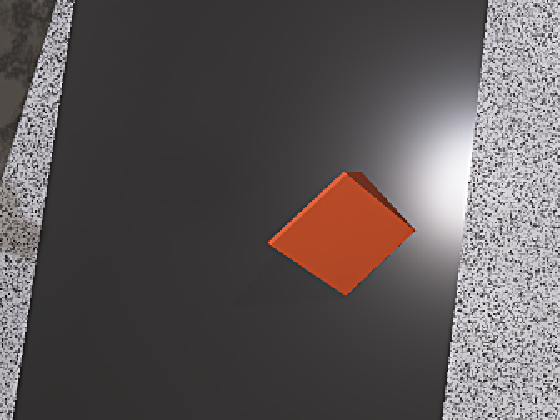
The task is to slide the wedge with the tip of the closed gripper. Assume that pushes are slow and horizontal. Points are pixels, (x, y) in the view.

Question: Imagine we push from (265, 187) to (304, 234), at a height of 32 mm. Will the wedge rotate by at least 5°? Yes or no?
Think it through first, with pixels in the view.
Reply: In the view, it goes mostly down.
The center of mass is at (340, 226). Projected to the push's height, it's at (332, 228).
The push's line passes left of the center of mass.
Pushing down, left of the center of mass, turns it counterclockwise.
Answer: Yes
